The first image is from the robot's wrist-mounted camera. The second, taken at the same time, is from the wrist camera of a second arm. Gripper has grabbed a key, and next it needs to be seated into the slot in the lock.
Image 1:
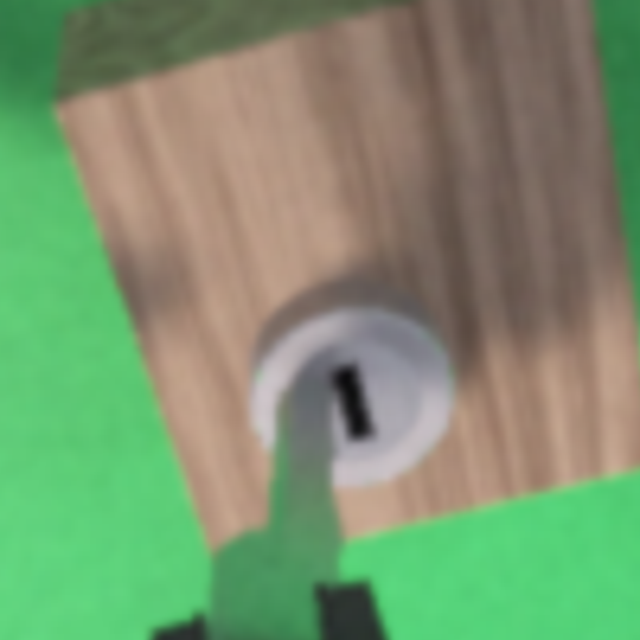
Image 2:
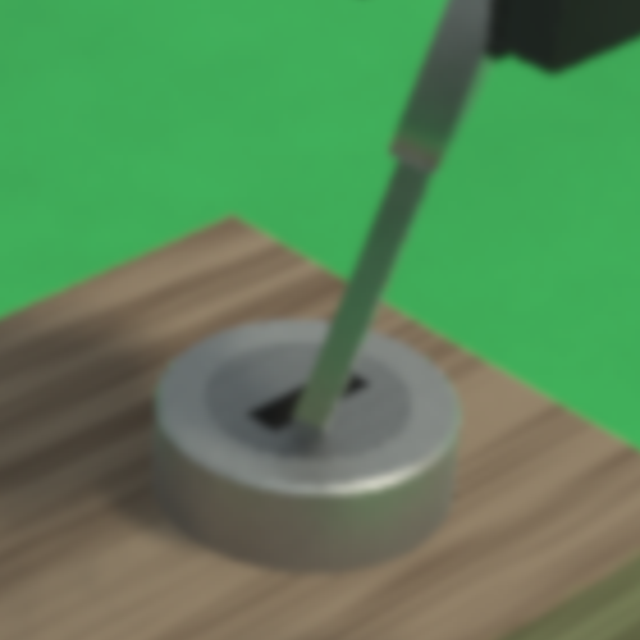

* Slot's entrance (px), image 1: (353, 403)
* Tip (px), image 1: (316, 389)
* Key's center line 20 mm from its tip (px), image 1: (307, 533)
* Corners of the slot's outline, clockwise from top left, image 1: (328, 368), (357, 361), (376, 437), (348, 444)
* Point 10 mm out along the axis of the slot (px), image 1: (361, 453)
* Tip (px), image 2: (310, 428)
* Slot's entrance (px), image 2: (308, 399)
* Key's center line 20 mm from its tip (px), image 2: (409, 187)
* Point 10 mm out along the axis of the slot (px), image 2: (316, 279)
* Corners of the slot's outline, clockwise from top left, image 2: (244, 414), (340, 366), (371, 384), (274, 433)
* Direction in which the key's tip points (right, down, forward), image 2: [-0.30, 0.80, 0.52]
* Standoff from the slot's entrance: 1 mm
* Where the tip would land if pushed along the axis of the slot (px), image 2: (309, 435)
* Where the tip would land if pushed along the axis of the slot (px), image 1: (316, 386)
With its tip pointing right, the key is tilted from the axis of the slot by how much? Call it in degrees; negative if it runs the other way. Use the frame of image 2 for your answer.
-16
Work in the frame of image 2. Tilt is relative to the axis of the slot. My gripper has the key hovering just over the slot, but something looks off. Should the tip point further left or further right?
Further right.
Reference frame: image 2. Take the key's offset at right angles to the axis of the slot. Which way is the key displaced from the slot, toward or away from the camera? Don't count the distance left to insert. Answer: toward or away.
toward
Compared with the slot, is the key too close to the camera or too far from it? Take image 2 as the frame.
Too close
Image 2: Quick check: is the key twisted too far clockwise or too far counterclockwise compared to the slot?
counterclockwise
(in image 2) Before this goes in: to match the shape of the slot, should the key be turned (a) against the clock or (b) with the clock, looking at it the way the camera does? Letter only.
b
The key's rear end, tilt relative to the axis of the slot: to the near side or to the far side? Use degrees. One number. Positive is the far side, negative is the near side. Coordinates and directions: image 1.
+14
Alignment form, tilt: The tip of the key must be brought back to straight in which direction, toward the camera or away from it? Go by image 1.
The tip must be brought back 14° away from the camera.
